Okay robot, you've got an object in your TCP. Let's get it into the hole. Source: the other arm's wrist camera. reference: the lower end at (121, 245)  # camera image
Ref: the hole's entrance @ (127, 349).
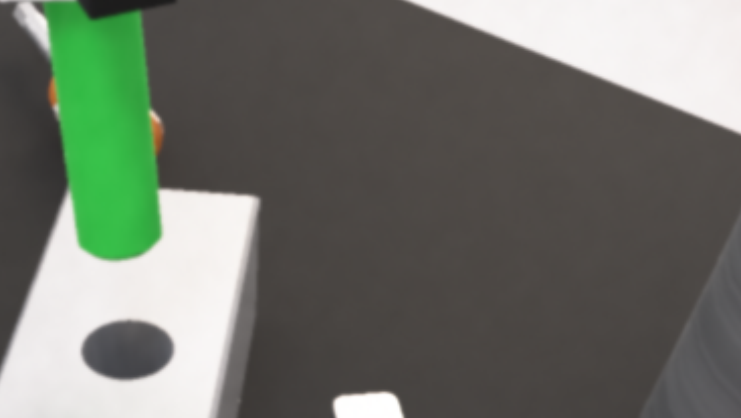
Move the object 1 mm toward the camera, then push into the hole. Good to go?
Not yet. Swing the object's upper end 4 deg right and 9 deg toward the camera, pivoting on its lower end. Then make that move, and guide it straight in.
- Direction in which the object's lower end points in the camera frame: [0.09, 0.82, 0.56]
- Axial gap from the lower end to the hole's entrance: 26 mm
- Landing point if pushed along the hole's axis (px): (125, 345)
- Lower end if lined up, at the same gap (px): (123, 249)
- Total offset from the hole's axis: 1 mm
